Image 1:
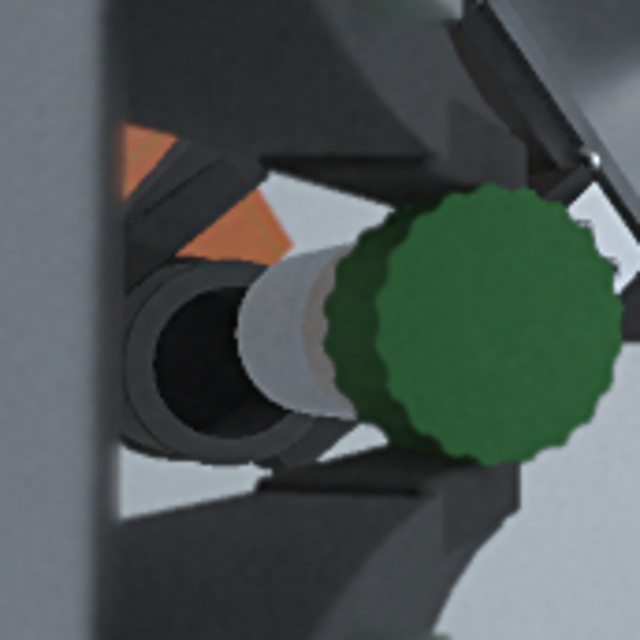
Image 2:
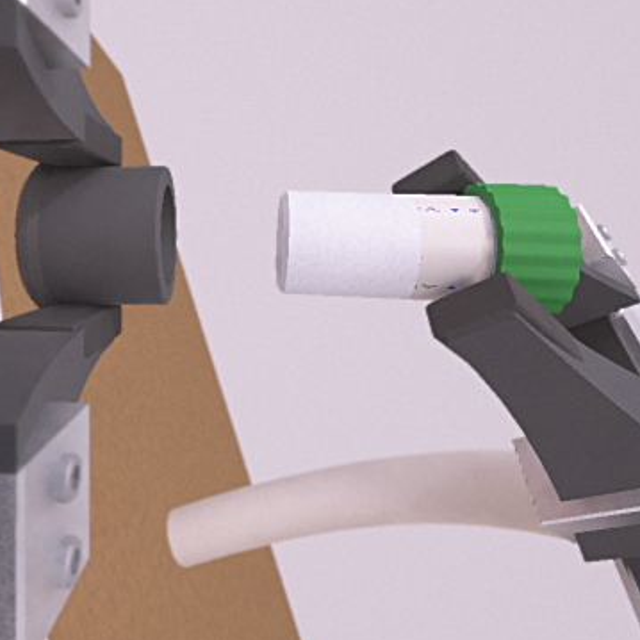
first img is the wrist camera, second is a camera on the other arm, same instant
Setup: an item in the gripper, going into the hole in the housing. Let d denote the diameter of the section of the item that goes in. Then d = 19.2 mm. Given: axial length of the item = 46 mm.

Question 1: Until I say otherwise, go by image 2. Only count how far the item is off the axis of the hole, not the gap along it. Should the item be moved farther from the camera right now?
Yes

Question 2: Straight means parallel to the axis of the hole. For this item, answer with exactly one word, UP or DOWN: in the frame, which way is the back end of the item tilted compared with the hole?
DOWN

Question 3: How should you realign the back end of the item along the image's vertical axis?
Tilt it up

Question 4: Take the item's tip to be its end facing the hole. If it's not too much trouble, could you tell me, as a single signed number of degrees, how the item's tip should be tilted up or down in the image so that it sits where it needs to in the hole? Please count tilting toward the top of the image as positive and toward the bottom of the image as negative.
-2°

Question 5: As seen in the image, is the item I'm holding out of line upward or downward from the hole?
downward

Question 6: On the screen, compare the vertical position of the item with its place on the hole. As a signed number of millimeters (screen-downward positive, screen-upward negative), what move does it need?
-1.2 mm
